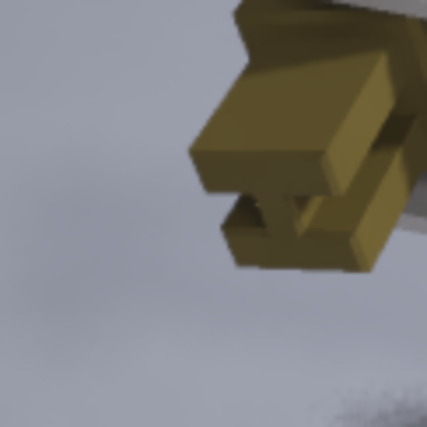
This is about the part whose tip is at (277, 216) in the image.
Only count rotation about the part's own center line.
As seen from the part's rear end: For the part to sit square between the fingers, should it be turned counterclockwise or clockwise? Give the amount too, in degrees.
Counterclockwise, 20 deg
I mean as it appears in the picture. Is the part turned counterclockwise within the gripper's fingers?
Yes
